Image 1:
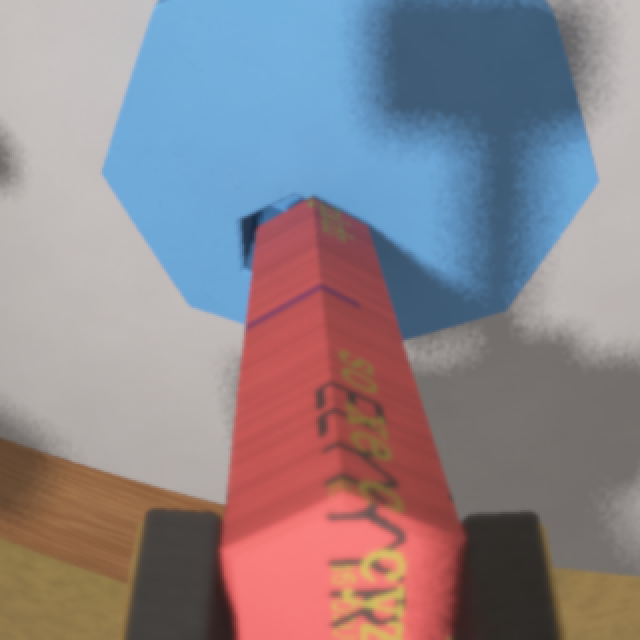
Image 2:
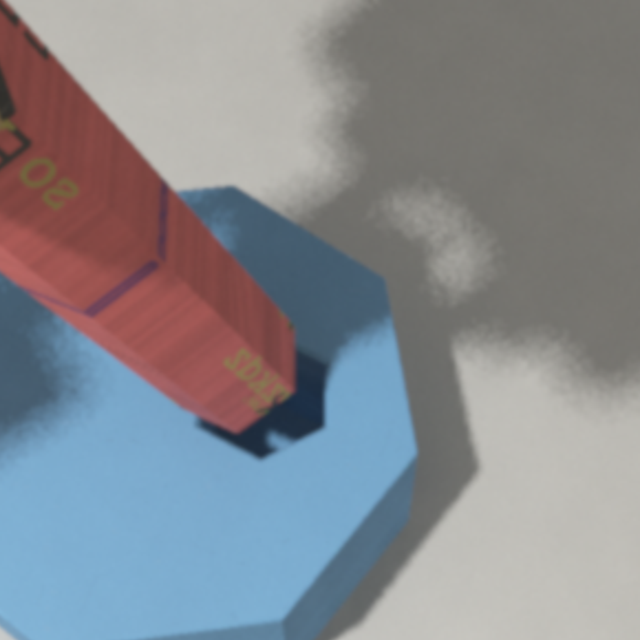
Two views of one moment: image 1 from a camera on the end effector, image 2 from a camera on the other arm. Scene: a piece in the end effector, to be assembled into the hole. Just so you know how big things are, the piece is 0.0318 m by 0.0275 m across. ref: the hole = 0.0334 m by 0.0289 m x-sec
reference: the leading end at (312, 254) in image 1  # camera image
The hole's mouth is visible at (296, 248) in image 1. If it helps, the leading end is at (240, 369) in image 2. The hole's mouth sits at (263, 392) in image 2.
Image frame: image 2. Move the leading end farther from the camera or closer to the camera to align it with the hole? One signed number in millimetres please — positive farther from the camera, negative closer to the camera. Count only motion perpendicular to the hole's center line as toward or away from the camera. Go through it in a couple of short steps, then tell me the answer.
Image 2: leading end at (240, 369), hole at (263, 392)
Image 1: leading end at (312, 254), hole at (296, 248)
Let g be the gap along the axis, d the offset away from image 2's camera, and s the offset to the right in image 2
s ≈ -4.5 mm
In image 2 it looks 5.9 mm out along the axis: 0.5 g + 0.87 d + 0.02 s = 5.9
In image 1 it looks 4.3 mm across the axis (right is positive): 0.96 d - 0.27 s = 4.3
Solving: g = 6.4 mm, d = 3.2 mm
=> -3.2
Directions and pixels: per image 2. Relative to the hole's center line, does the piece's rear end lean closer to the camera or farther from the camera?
closer
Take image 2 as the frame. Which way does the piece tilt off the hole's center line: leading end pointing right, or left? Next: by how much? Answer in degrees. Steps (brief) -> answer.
Leading end at (240, 369)
50 mm back along its center line: (128, 267)
If it were straight, that would be at (217, 231)
The difference has a component of 93.7 px left
At about 5.41 px/mm, that's 93.7 / 5.41 = 17.3 mm
Its rear end leans asin(17.3 / 50) = 20° that way, so its leading end points right
=> right, 20°
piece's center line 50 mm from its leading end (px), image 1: (319, 338)
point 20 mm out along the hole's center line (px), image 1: (292, 299)
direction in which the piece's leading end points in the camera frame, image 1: [-0.11, -0.22, 0.97]
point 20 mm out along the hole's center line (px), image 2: (257, 346)
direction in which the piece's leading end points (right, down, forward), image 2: [0.32, 0.34, 0.88]
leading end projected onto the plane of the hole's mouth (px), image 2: (242, 383)
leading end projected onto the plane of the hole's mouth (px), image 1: (313, 239)
